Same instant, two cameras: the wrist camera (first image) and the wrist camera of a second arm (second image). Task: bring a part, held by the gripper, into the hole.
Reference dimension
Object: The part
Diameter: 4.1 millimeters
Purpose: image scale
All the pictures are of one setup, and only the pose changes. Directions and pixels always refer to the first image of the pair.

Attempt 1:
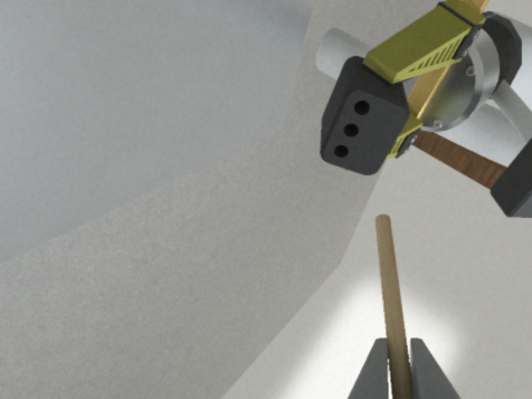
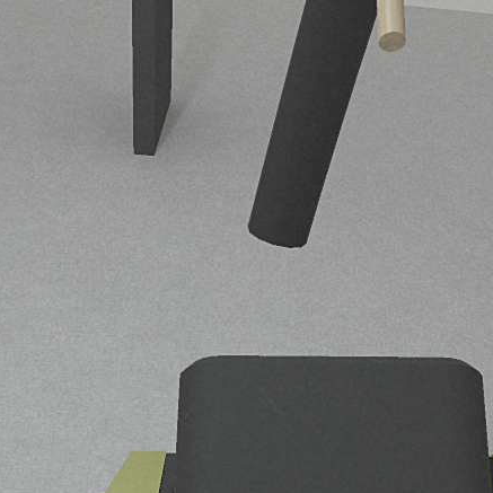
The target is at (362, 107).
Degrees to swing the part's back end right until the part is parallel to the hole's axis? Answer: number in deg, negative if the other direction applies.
0
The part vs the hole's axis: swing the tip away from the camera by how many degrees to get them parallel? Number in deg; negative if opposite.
0
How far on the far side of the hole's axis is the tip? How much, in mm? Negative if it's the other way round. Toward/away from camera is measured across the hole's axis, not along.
+1.2
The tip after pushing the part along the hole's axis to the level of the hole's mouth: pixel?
(370, 109)
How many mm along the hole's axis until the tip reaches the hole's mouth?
57.6 mm

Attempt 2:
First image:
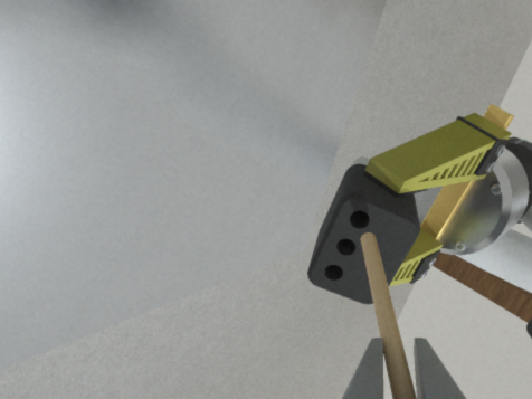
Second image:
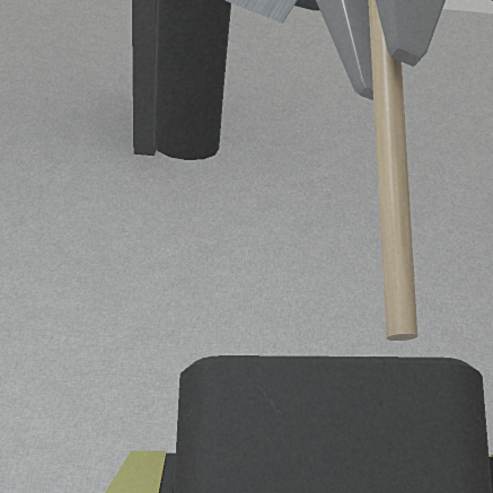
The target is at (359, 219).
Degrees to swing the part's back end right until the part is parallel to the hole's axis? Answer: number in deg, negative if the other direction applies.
-10
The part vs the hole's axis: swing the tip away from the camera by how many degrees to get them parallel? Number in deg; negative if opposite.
+6
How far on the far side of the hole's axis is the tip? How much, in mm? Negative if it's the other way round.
+1.2
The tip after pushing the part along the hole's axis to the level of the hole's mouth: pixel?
(368, 224)
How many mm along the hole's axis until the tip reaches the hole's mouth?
8.6 mm

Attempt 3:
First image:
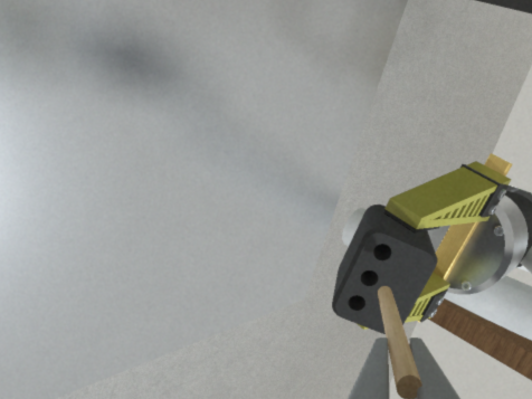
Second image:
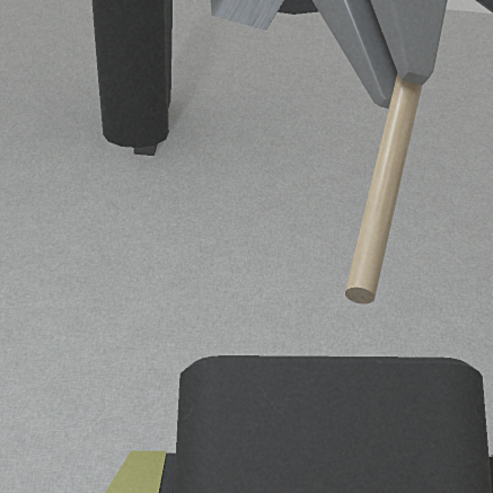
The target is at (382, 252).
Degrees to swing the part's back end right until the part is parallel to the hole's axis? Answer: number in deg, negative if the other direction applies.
-3
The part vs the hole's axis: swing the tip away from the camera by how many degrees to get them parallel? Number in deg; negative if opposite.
-13
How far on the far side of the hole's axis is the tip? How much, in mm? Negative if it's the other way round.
+6.3
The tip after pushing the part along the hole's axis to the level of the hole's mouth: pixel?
(383, 270)
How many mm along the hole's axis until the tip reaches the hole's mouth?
14.7 mm

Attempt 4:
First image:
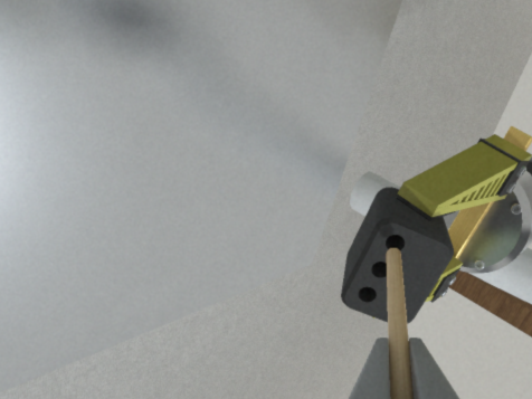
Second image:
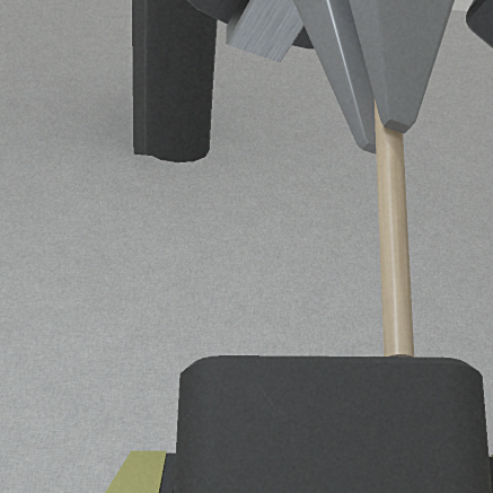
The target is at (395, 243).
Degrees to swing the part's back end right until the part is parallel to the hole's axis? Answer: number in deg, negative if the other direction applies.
0
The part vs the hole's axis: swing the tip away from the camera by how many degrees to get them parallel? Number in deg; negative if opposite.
0
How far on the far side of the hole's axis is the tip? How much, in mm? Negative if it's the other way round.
-0.3
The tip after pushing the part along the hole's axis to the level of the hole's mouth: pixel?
(392, 242)
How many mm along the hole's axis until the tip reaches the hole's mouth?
7.0 mm

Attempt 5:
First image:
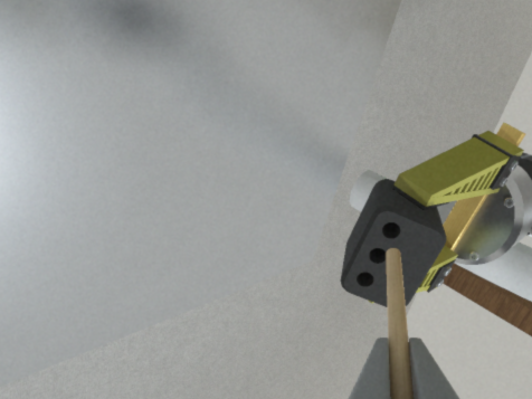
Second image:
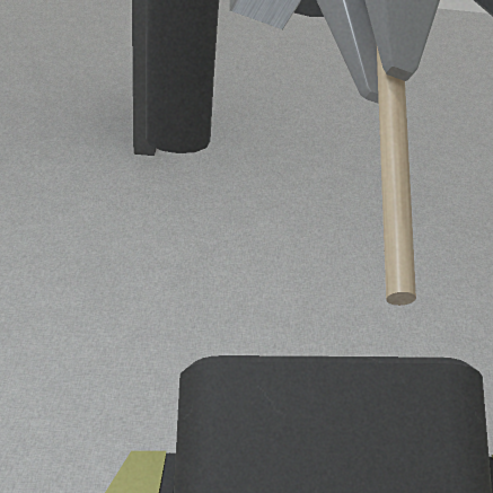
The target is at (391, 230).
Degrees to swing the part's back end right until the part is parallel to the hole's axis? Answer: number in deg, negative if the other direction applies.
0
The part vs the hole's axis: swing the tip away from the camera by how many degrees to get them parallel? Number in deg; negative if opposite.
0
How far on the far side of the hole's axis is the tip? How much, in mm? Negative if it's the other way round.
-0.4
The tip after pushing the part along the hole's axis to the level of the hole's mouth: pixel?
(391, 229)
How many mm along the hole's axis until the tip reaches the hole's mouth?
15.8 mm

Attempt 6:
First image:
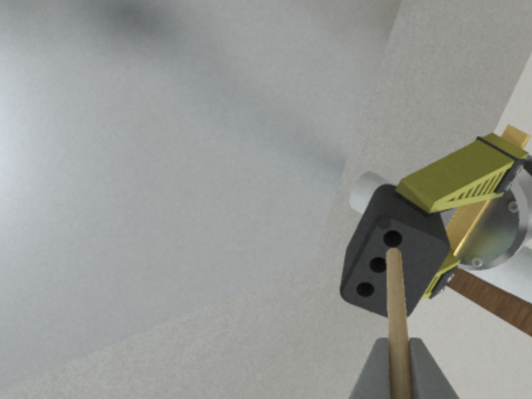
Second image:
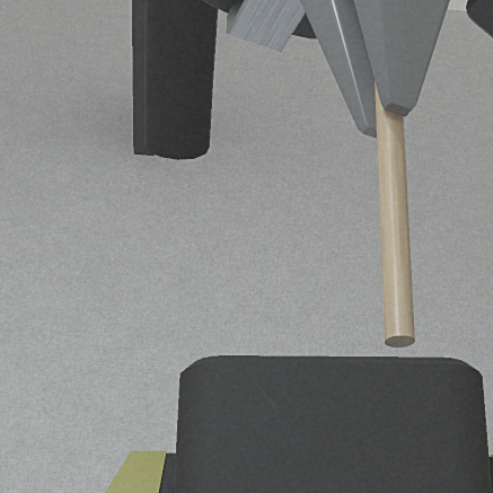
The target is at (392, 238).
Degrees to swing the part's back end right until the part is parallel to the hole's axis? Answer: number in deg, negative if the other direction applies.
0
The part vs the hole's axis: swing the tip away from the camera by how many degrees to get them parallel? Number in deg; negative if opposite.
0
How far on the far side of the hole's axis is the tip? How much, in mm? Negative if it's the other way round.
0.0
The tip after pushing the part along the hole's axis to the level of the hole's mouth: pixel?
(392, 238)
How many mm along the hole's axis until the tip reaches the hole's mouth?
9.4 mm
